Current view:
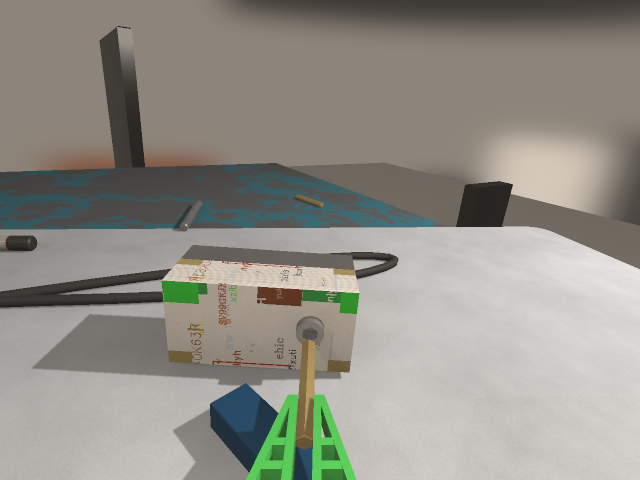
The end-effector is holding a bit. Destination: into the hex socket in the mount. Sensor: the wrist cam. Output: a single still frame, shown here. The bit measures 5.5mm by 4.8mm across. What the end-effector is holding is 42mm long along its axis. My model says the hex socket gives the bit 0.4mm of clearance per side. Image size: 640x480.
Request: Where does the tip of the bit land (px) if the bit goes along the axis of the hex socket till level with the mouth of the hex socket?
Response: (309, 338)
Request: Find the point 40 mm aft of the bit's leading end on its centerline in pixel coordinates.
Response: (304, 437)
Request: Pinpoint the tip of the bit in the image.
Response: (308, 344)
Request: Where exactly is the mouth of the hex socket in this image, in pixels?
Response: (310, 334)
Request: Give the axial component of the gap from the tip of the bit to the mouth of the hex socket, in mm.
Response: 4 mm
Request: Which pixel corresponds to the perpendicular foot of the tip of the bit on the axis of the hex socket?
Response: (309, 340)
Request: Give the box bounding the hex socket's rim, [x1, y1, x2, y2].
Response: [302, 327, 317, 340]
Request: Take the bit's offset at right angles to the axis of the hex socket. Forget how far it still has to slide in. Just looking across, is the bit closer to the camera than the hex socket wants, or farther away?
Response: farther away
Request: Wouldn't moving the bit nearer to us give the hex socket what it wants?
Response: Yes
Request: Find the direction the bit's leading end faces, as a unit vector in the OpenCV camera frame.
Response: [0.00, -0.36, 0.93]
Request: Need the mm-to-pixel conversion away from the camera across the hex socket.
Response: 2.2
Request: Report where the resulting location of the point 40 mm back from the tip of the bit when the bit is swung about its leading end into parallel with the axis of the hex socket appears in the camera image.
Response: (304, 437)
